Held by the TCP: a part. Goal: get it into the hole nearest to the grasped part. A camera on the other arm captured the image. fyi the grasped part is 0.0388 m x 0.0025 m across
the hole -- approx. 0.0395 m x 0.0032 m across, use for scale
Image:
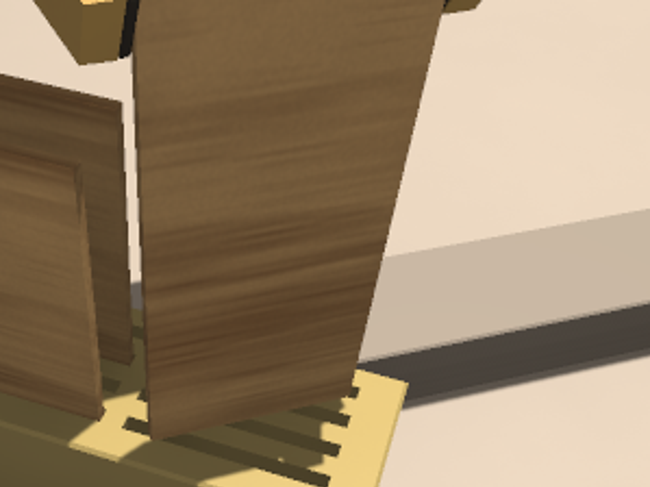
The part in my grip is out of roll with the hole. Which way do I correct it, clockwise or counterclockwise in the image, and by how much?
Clockwise, by 36.7°.
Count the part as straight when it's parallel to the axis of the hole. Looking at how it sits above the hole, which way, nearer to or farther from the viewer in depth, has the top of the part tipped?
Away from the viewer
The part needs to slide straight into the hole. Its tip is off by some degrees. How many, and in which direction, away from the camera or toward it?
2.2 degrees, toward the camera.
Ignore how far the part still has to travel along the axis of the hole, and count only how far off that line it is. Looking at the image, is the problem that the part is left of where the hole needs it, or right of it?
It's right of it.
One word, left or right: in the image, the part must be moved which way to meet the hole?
left
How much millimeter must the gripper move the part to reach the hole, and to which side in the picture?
2.2 mm to the left
